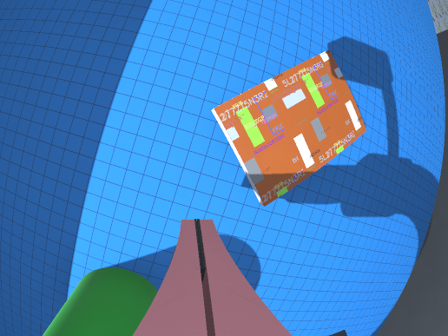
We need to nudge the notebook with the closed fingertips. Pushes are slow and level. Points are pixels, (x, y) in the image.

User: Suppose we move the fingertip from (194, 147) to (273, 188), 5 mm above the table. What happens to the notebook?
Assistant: It slides, and turns counterclockwise by about 20° (seen from above).

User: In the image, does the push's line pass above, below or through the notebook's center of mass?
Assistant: Below it

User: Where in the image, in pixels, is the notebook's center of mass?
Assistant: (302, 120)

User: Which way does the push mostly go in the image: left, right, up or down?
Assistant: right
